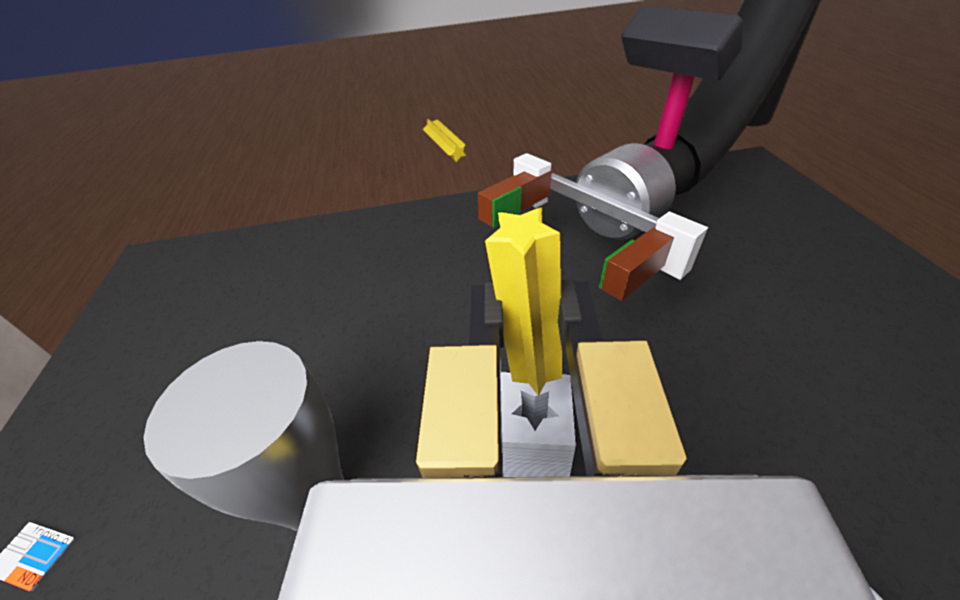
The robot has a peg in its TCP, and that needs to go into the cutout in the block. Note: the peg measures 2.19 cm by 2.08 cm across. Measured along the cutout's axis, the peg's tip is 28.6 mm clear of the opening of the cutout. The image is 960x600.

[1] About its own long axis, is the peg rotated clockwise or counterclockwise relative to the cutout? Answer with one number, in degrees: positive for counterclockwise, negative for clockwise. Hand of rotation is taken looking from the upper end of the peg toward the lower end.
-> +4
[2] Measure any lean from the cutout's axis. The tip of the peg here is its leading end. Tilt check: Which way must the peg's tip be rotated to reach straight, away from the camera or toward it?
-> The tip must be rotated 4° toward the camera.
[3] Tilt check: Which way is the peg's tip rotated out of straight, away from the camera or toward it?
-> The tip is rotated 4° away from the camera.
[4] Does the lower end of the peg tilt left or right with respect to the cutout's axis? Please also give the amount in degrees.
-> right, 4 degrees
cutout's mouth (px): (534, 408)
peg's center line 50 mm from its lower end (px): (528, 301)
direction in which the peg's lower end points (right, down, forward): [0.15, 0.66, 0.74]
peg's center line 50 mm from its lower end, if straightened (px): (539, 294)
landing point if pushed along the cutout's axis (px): (534, 407)
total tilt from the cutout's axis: 6 degrees
